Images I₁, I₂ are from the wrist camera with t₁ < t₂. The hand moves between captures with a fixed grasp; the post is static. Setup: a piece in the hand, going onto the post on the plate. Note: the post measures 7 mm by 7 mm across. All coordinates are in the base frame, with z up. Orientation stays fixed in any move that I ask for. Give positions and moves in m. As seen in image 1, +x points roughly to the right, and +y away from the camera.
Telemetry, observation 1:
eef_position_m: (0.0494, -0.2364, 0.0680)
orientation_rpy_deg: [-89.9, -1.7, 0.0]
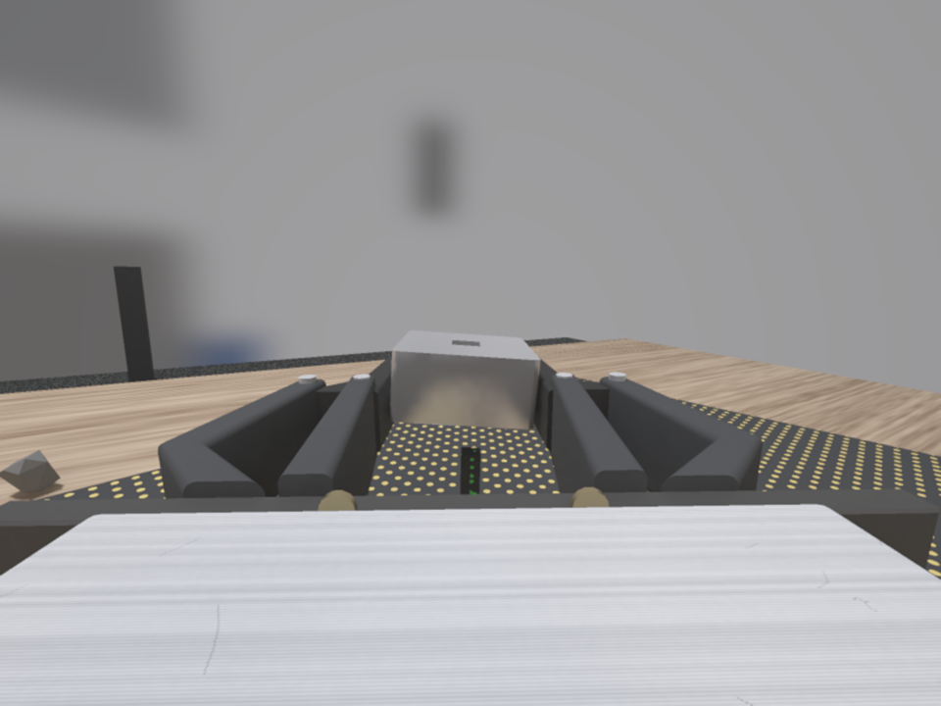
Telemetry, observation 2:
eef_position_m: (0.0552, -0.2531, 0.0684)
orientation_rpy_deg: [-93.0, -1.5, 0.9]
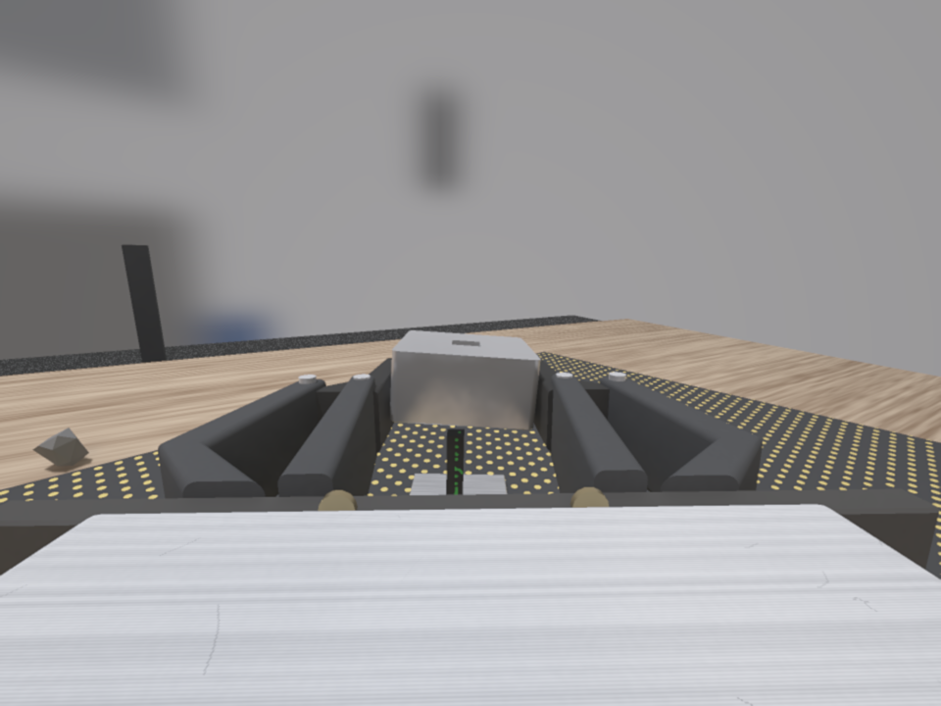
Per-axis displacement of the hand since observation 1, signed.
(0.0058, -0.0167, 0.0004)
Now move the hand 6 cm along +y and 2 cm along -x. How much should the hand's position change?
(-0.0200, 0.0600, 0.0000)
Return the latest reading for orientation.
[-93.0, -1.5, 0.9]
